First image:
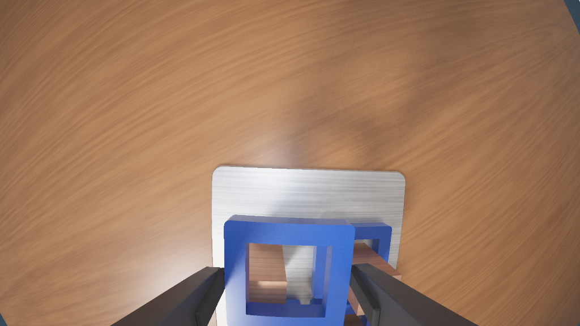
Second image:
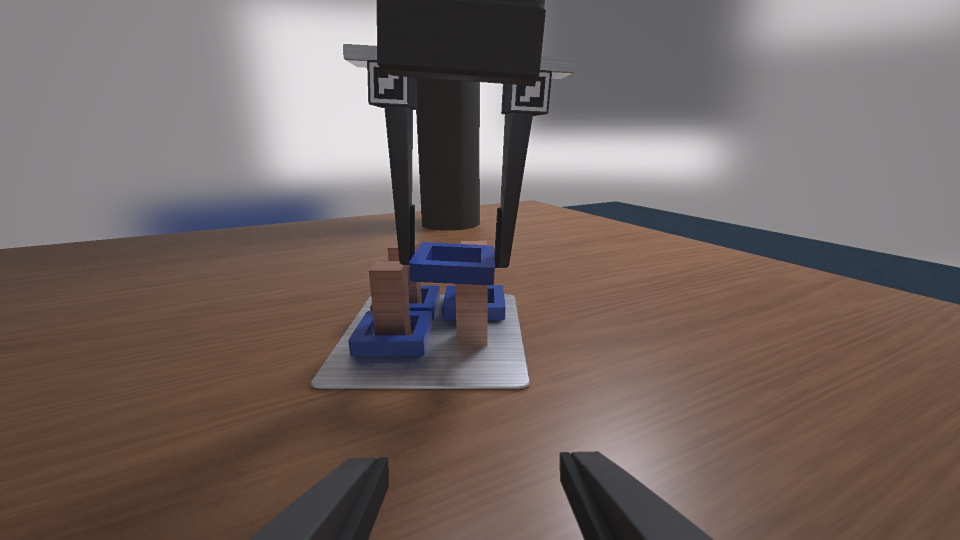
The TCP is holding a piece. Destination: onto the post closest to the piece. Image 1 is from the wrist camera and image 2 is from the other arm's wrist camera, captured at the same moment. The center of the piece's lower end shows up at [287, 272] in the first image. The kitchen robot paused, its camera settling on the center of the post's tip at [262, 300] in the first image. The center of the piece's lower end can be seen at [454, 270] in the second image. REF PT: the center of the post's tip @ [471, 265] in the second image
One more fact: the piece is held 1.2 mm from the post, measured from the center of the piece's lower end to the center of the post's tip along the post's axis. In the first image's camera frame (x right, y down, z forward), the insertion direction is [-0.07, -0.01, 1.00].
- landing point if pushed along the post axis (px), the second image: [454, 272]
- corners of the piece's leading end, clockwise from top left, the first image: [230, 213], [348, 218], [337, 318], [231, 314]
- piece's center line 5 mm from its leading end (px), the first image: [287, 278]

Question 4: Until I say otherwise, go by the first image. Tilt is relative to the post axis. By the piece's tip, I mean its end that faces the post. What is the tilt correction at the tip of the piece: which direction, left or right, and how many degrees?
Left, 3°

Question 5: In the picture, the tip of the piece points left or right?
right
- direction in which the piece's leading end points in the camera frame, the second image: [-0.05, 0.95, 0.31]
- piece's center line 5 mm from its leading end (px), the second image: [454, 261]
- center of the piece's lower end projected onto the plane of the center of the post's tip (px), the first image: [286, 270]
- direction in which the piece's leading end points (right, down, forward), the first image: [-0.02, 0.00, 1.00]
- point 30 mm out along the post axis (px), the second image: [470, 210]

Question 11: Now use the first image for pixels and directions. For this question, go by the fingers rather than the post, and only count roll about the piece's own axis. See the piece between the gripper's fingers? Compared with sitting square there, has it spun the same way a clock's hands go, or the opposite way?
It has spun the same way as a clock's hands, by 4°.

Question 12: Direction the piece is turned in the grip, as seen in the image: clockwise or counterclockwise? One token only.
clockwise

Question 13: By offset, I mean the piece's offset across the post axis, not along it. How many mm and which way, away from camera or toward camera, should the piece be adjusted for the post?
12 mm away from the camera.

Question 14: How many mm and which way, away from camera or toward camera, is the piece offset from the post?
12 mm toward the camera.
